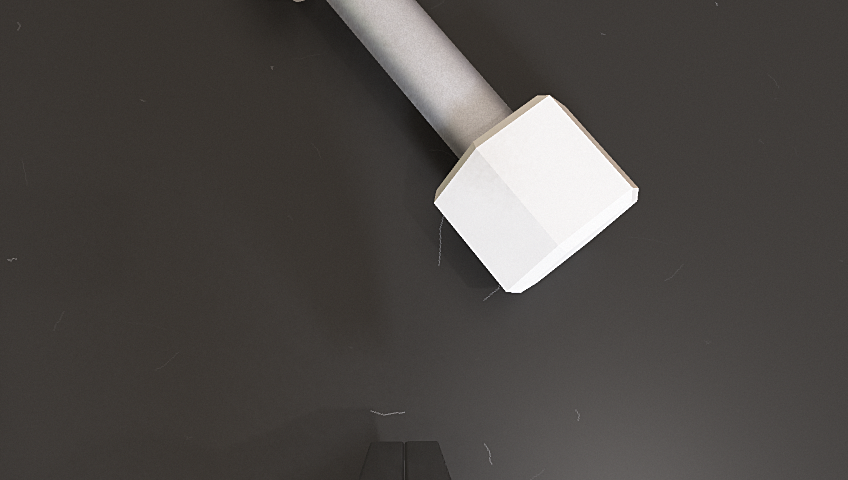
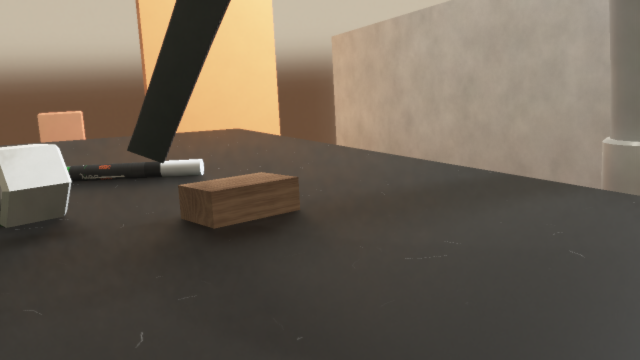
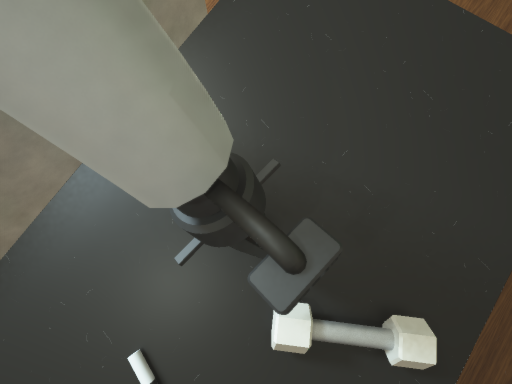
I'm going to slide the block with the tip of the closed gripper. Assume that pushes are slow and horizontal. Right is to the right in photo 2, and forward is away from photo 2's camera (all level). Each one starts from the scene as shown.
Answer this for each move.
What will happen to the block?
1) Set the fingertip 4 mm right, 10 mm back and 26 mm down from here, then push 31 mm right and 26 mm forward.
It slides, and turns clockwise by about 35° (seen from above).
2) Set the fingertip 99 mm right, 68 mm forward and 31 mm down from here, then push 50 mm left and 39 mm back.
It slides, and turns counterclockwise by about 30° (seen from above).
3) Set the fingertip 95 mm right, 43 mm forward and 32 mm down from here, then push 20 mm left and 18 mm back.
It slides along with almost no turn.
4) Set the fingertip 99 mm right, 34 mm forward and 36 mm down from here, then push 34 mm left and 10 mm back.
It slides, and turns counterclockwise by about 10° (seen from above).
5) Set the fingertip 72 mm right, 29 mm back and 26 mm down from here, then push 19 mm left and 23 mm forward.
It slides, and turns clockwise by about 25° (seen from above).
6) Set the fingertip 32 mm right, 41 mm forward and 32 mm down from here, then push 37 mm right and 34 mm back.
It slides, and turns clockwise by about 45° (seen from above).
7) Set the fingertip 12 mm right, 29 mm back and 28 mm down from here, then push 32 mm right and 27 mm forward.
It slides along with almost no turn.
